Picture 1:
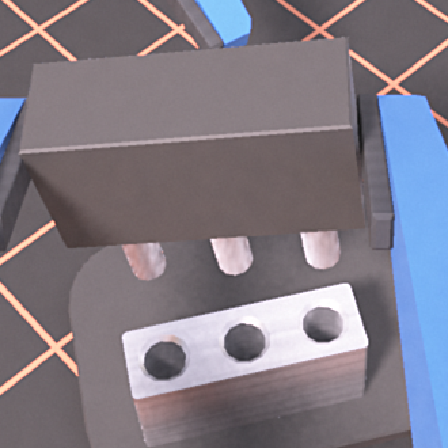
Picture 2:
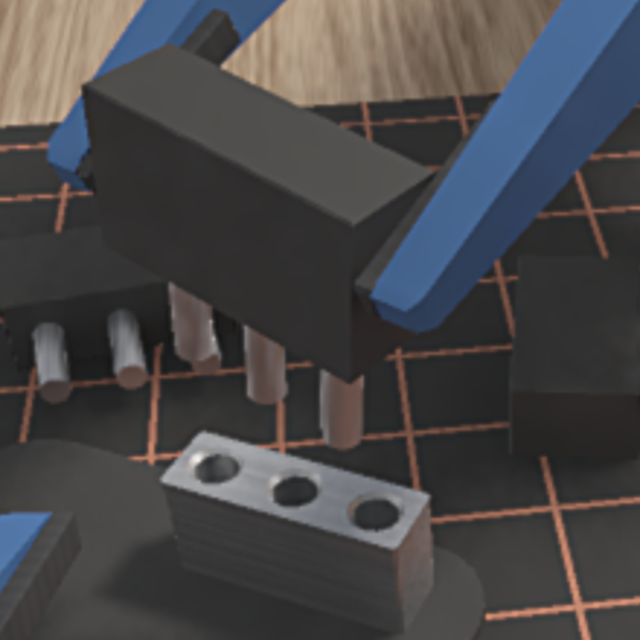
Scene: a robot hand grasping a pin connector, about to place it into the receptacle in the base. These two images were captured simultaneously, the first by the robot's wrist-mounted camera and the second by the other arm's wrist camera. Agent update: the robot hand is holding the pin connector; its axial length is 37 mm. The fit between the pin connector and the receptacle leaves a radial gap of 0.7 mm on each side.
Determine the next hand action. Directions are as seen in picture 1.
Swing the pin connector's back end 6 deg right, pivoting on its bottom. Twist it 13 deg counterclockwise, as seen from its back end. Shift the pin connector 2.5 mm towards the camera. Then push it straight in.
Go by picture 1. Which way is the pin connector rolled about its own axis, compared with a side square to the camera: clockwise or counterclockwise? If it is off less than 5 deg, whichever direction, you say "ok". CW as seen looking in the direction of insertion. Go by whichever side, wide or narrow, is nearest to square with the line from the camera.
Clockwise
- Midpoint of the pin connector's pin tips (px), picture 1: (235, 259)
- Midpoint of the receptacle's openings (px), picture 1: (244, 339)
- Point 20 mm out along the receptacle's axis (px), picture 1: (237, 268)
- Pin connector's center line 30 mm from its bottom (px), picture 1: (195, 128)
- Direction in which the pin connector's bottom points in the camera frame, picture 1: [0.14, 0.61, 0.78]
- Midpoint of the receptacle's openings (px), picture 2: (294, 487)
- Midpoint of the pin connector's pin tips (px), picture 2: (266, 391)
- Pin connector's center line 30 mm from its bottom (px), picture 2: (256, 180)
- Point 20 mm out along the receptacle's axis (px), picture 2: (276, 369)
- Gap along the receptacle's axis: 18.3 mm
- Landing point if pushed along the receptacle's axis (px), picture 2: (284, 499)
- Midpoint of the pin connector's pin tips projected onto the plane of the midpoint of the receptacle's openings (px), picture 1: (242, 324)
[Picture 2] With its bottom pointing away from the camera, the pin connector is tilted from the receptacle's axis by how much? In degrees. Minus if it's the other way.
3
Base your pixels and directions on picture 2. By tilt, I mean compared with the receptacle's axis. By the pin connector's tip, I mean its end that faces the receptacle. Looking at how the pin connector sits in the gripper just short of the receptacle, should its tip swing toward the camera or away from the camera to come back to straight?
Its tip should swing 3° toward the camera.
